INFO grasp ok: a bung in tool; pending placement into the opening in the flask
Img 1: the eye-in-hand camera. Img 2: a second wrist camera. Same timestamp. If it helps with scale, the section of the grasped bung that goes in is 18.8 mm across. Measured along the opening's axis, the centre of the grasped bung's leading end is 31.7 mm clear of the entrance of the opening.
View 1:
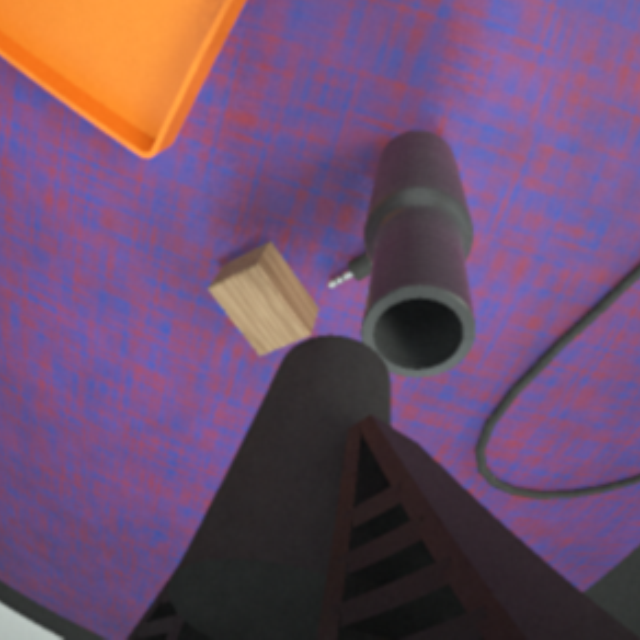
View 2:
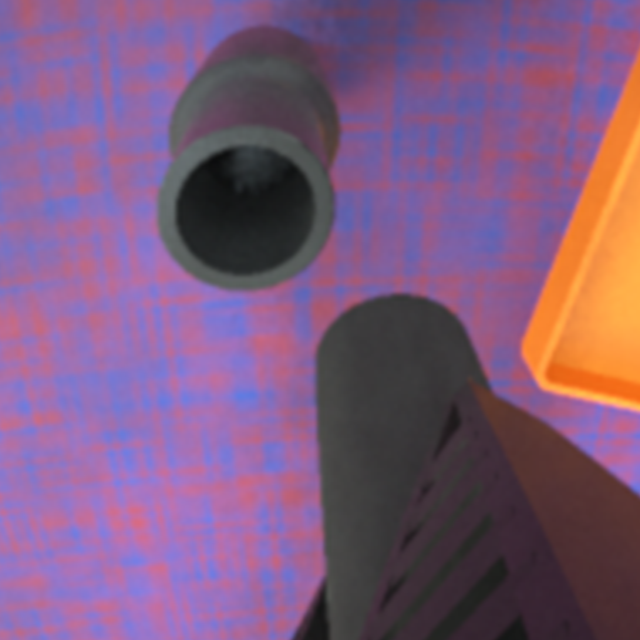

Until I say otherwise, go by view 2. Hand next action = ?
Swing the bung's rear end 7° towards the camera, pivoting on its tip. Shift the bung 15.9 mm left and 9.2 mm towards the camera. Then slide it straight in.
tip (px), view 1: (333, 382)
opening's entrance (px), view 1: (418, 335)
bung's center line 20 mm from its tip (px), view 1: (313, 468)
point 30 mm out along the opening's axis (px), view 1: (415, 435)
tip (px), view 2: (393, 360)
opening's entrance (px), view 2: (245, 212)
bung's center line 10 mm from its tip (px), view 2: (406, 418)
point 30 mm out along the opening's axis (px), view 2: (236, 297)
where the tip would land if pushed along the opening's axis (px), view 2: (365, 258)
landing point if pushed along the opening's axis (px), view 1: (356, 283)

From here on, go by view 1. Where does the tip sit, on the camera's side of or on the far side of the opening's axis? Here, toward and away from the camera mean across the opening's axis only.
camera's side
